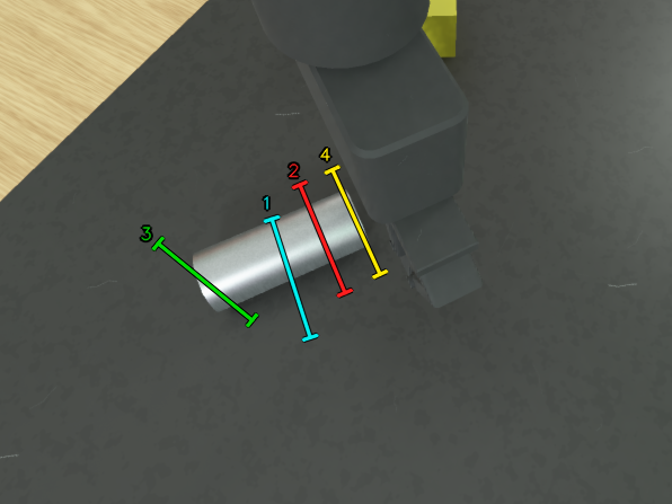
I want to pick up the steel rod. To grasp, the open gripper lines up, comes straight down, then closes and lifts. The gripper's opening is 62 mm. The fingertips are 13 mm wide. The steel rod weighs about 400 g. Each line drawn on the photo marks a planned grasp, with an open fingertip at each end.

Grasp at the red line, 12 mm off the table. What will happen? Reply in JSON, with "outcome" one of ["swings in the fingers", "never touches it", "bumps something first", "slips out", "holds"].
{"outcome": "holds"}
